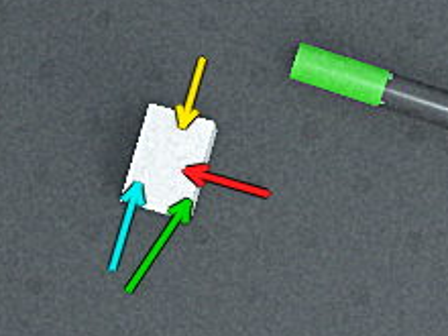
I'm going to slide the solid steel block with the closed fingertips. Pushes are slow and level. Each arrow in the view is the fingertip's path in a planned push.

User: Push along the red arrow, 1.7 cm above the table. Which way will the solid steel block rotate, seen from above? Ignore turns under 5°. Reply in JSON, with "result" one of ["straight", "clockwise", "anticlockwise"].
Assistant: {"result": "straight"}

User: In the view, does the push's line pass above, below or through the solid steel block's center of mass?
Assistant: Through it

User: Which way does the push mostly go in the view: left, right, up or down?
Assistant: left

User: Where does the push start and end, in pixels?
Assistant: From (266, 193) to (187, 170)
